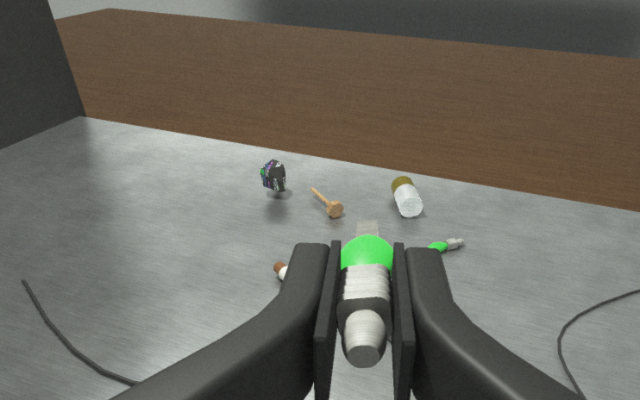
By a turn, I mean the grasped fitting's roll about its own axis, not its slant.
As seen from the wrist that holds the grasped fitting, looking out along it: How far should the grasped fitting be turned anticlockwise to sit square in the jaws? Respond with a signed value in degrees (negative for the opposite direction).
-8.3
